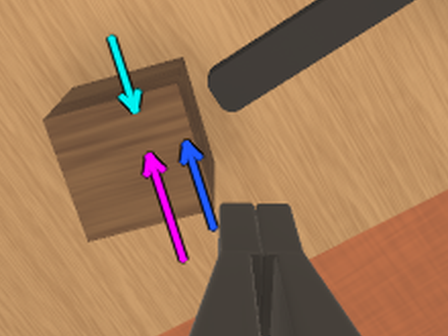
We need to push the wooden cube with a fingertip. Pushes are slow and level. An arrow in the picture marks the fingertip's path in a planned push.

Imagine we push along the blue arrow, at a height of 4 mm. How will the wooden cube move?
It slides, and turns counterclockwise by about 20° (seen from above).
